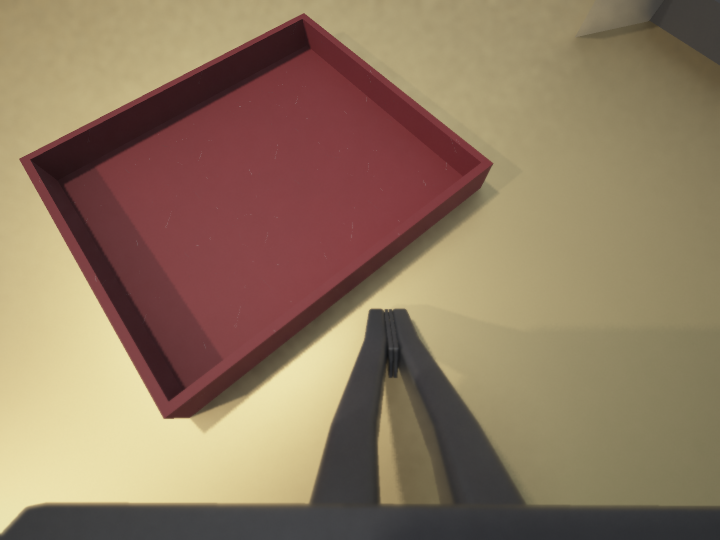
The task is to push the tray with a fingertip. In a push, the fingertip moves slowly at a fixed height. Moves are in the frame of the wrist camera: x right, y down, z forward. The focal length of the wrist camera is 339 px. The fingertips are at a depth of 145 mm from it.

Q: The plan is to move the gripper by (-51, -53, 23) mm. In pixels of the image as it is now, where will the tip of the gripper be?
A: (280, 208)

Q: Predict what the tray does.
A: It slides along with almost no turn.
